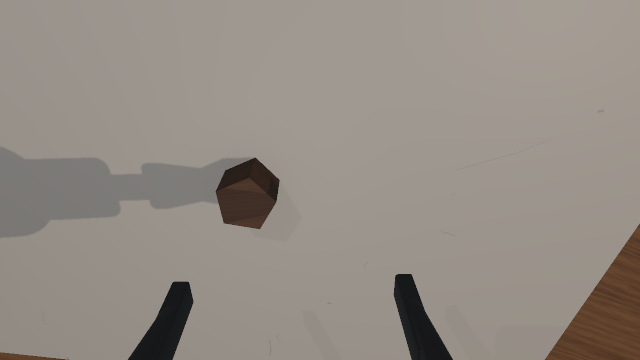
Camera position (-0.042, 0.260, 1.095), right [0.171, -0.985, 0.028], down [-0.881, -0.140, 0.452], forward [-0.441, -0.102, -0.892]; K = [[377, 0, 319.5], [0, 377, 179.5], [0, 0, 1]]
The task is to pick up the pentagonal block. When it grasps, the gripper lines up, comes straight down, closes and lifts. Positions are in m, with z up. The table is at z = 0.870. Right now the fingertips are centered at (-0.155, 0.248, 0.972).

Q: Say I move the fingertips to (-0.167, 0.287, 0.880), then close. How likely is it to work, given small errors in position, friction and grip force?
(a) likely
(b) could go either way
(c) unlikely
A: a

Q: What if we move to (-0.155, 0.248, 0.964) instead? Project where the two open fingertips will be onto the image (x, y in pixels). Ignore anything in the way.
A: (197, 277) and (390, 271)

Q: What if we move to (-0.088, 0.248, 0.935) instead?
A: (219, 114) and (415, 109)

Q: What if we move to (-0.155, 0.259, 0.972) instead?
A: (163, 288) and (367, 281)

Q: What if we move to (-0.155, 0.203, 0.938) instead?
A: (298, 253) and (463, 247)

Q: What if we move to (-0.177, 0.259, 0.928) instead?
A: (192, 261) and (347, 256)

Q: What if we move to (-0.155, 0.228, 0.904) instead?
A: (257, 212) and (402, 207)

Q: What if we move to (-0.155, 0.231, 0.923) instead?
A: (247, 230) and (404, 225)
